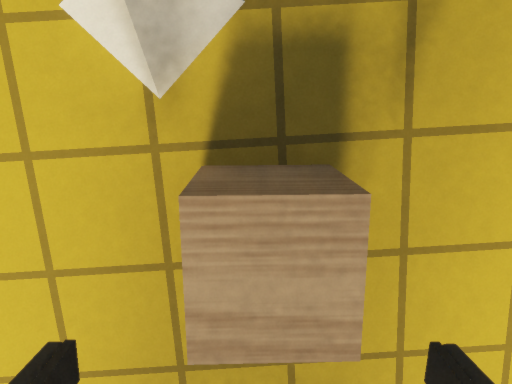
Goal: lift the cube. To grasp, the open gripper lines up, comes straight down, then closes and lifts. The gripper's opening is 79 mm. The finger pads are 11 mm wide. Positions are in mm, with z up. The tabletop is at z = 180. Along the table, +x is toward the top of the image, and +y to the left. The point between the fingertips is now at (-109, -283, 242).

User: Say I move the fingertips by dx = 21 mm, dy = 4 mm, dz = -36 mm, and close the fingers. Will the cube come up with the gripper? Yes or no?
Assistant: Yes
